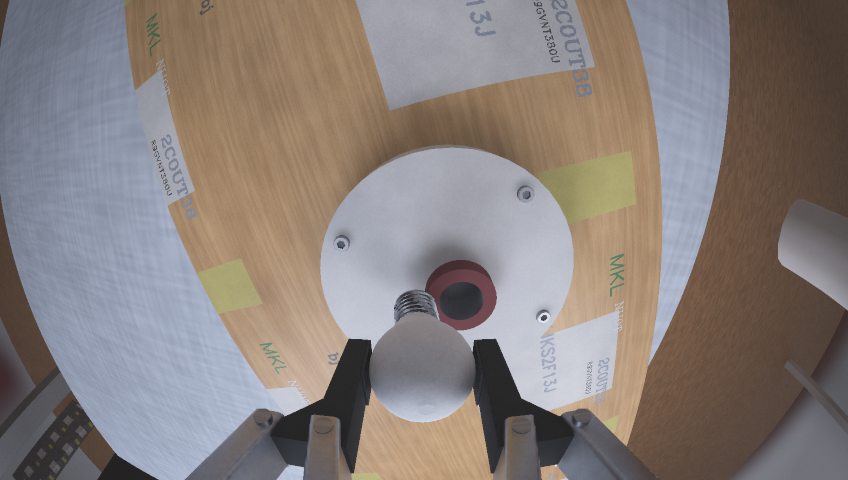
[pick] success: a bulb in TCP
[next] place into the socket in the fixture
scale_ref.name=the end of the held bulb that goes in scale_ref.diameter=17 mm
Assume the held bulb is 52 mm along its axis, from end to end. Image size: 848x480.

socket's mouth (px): (461, 301)
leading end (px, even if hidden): (414, 306)
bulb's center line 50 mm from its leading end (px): (426, 403)
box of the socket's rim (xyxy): [439, 281, 483, 320]
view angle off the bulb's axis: 32 degrees
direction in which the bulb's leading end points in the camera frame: [-0.08, -0.34, 0.94]
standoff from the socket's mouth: 2 mm
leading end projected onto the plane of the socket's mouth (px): (415, 304)
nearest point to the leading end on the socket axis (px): (462, 304)
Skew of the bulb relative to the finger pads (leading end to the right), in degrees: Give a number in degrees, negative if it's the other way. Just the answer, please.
-5
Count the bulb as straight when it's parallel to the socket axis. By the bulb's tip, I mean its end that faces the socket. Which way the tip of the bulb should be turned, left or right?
It should be turned to the right.
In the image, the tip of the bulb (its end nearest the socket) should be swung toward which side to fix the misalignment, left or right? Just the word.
right
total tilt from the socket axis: 5 degrees
